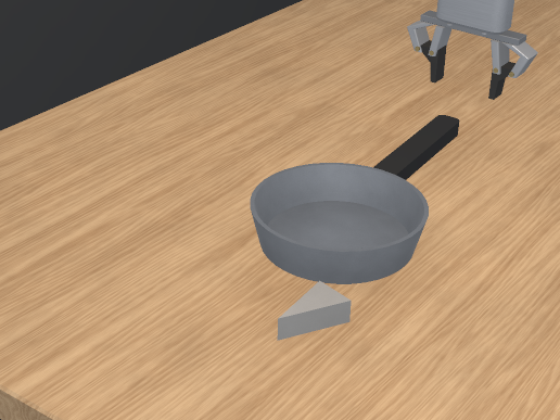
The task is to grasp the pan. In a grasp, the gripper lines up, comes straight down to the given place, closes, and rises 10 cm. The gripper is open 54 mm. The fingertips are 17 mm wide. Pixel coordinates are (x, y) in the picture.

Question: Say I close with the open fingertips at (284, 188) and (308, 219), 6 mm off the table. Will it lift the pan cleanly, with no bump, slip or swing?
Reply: No
